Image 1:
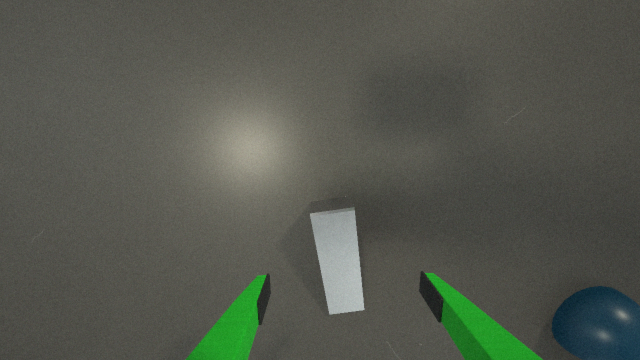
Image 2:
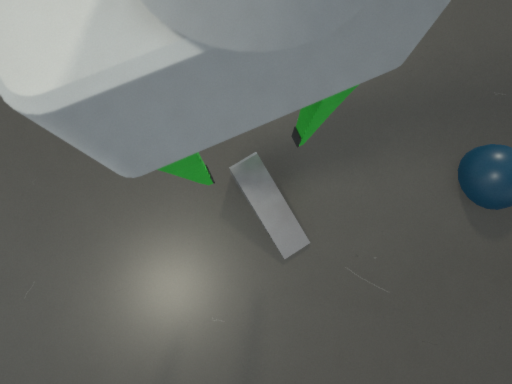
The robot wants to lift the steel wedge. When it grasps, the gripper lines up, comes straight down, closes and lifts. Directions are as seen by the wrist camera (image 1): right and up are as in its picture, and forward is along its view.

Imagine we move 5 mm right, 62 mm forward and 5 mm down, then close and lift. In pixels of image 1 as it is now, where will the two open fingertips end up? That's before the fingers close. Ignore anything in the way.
(297, 250) and (389, 249)

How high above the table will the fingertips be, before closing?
10 mm

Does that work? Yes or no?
Yes
